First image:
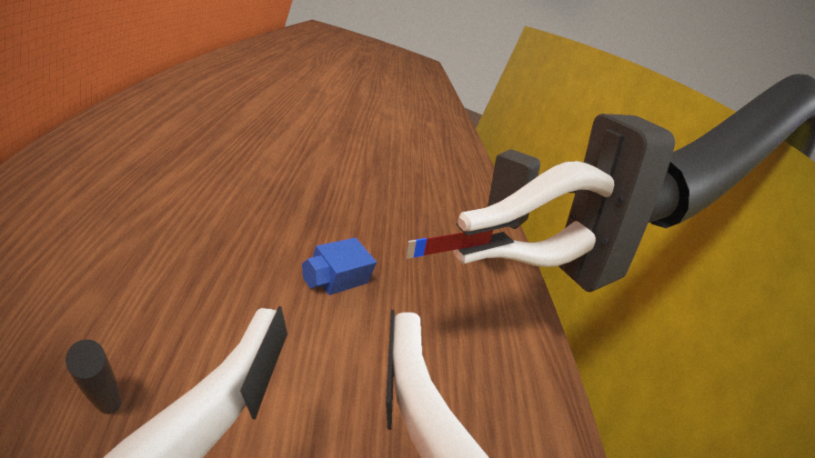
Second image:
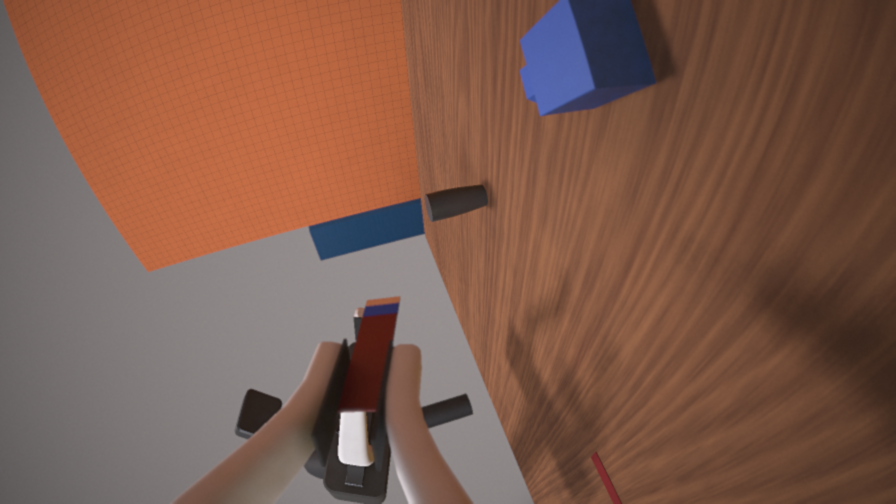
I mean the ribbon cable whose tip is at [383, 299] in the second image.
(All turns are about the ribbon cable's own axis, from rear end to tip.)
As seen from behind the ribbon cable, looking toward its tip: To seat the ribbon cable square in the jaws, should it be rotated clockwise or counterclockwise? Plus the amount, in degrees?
8° clockwise
